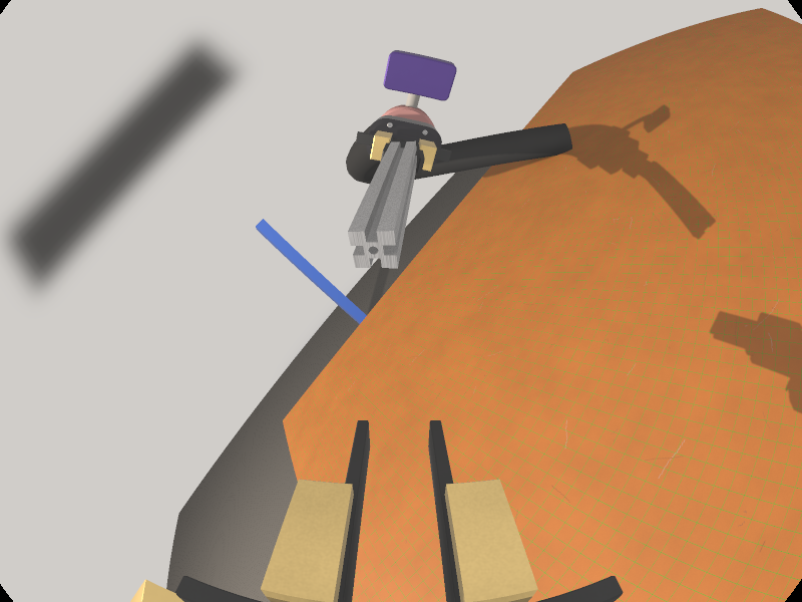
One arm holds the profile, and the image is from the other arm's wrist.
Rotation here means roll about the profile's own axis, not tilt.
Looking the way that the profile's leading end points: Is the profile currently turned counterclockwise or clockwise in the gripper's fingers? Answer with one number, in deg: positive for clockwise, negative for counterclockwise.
16
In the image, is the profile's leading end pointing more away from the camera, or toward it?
toward
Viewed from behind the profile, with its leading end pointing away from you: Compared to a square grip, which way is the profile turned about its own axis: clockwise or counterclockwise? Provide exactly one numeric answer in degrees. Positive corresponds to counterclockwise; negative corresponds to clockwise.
-16
